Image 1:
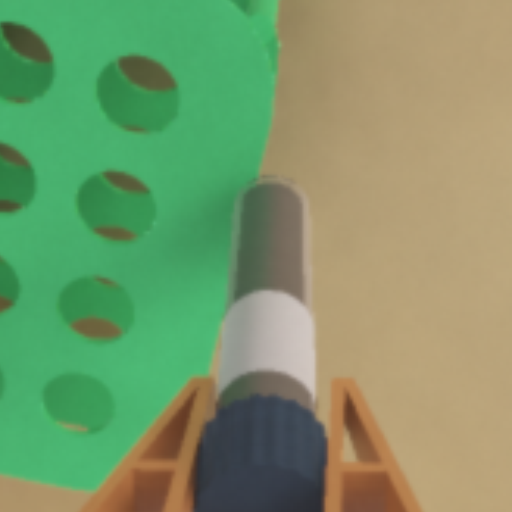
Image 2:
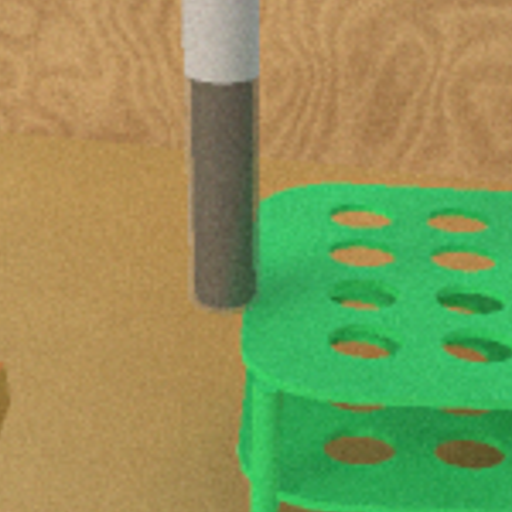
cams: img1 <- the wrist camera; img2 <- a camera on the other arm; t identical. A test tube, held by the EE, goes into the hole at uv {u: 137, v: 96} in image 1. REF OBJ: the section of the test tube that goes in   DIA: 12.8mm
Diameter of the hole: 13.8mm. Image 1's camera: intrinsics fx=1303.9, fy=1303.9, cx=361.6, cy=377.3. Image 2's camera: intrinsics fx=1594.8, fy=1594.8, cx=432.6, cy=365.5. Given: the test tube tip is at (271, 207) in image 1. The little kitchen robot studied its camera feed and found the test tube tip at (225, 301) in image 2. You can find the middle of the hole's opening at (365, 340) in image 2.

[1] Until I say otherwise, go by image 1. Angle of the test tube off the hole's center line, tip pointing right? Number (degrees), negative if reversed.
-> -2
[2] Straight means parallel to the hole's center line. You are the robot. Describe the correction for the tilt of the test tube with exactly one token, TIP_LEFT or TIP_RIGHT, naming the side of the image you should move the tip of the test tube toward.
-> TIP_RIGHT
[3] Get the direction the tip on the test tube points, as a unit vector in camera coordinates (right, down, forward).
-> [-0.05, -0.52, 0.86]
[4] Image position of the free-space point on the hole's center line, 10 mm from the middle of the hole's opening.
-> (129, 117)
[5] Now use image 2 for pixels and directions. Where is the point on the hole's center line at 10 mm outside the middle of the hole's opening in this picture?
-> (369, 289)
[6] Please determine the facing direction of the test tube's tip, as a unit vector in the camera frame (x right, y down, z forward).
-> [-0.05, 0.89, 0.45]
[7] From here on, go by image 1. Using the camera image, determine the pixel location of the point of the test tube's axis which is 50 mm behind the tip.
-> (267, 355)
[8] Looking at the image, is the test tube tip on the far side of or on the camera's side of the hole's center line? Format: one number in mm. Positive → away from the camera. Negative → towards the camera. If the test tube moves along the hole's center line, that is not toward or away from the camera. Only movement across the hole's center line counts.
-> +13.4
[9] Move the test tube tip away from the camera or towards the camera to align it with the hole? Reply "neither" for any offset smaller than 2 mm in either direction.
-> towards
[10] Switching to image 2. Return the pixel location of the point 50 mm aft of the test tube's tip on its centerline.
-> (221, 33)
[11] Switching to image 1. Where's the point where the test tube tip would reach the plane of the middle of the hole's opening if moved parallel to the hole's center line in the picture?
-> (271, 207)
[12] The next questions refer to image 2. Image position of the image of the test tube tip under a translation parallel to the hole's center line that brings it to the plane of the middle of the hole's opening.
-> (225, 303)
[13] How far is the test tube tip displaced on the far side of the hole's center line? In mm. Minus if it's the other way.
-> +13.5
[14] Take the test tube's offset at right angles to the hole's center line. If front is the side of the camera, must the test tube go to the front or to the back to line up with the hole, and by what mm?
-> To the front, 13.5 mm.
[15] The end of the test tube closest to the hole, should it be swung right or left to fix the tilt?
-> It should be swung left.
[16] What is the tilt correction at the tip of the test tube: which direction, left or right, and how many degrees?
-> Left, 2°
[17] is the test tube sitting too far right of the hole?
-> no
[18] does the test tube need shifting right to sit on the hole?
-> yes
